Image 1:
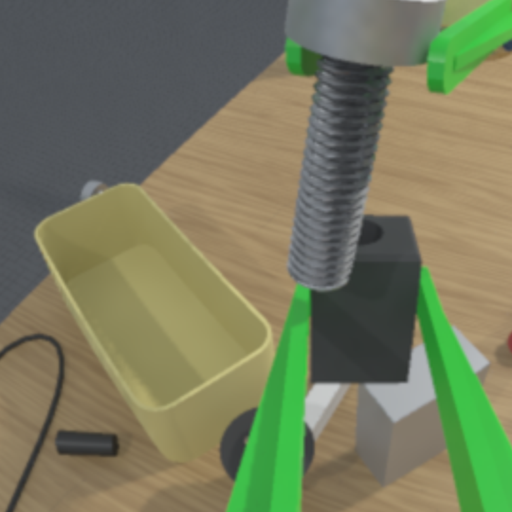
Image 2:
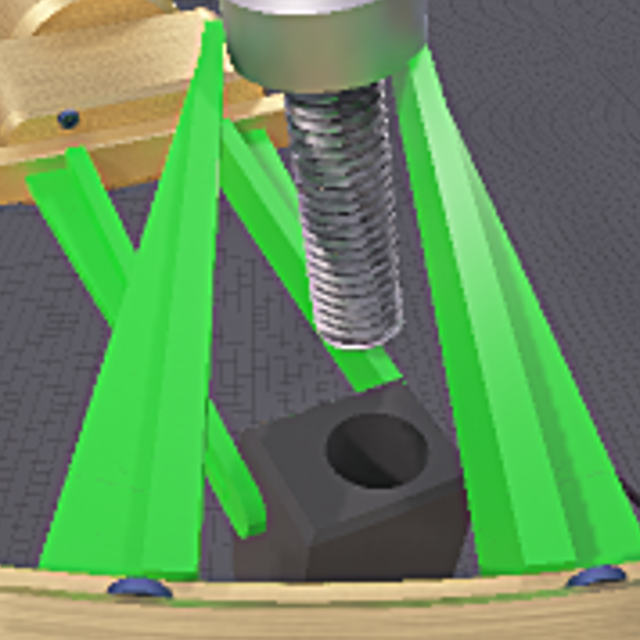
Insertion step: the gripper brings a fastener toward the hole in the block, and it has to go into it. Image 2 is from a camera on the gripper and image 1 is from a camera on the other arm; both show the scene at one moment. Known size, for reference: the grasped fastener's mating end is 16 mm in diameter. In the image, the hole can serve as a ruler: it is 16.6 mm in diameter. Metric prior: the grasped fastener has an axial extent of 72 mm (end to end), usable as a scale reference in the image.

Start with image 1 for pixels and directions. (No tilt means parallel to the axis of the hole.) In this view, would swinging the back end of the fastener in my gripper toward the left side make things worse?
No

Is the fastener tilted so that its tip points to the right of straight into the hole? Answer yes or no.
no

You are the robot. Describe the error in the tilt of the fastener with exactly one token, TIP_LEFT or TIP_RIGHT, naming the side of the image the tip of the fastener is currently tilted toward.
TIP_LEFT

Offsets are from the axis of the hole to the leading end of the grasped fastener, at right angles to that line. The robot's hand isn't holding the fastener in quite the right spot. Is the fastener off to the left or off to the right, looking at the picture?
It's off to the left.

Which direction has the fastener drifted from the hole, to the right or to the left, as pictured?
It has drifted to the left.

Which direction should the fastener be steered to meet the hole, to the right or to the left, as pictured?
It should be steered to the right.

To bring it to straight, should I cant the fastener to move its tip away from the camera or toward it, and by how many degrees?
Tip toward the camera, 5.3°

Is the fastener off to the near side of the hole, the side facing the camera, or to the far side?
near

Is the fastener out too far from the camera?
No

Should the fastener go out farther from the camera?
Yes
